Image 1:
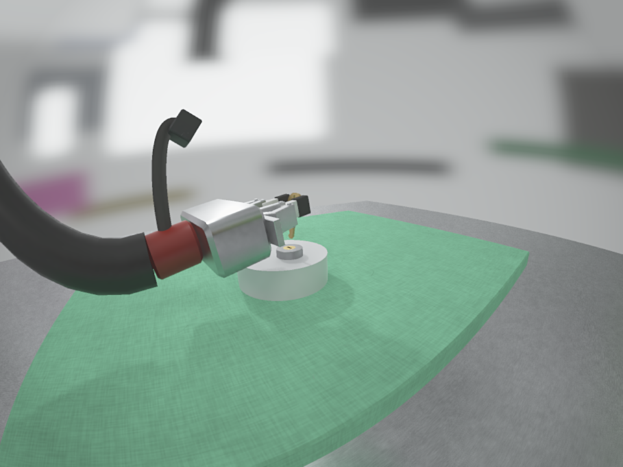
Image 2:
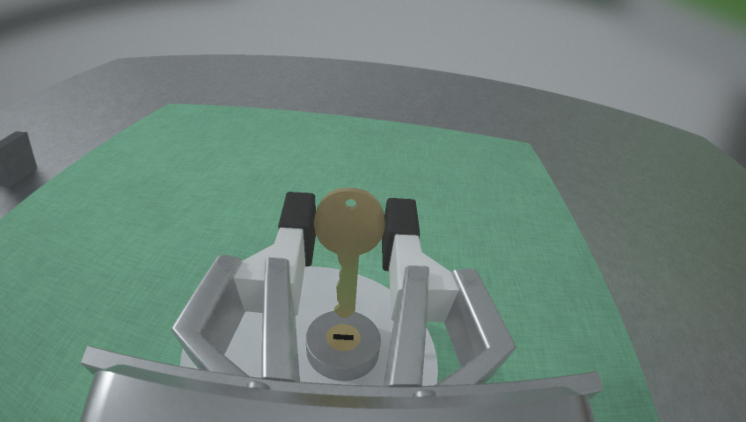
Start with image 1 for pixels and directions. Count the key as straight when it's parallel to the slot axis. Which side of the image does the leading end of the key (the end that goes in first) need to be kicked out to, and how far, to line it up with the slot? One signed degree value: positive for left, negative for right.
-9°
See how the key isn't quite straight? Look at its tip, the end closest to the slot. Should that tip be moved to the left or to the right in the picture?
Right
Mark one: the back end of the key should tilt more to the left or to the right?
left
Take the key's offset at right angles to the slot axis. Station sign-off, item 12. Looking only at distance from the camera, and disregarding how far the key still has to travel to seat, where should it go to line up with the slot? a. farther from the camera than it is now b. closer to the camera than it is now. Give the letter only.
b
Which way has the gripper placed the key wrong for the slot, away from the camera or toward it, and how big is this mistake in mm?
Away from the camera, 1.7 mm.
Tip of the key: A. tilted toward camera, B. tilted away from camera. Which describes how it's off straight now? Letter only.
A
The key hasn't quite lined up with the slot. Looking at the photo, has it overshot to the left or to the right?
It has overshot to the right.
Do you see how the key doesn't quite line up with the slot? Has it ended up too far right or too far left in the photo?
It's ended up too far right.
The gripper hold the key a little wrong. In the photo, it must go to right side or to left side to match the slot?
Left side
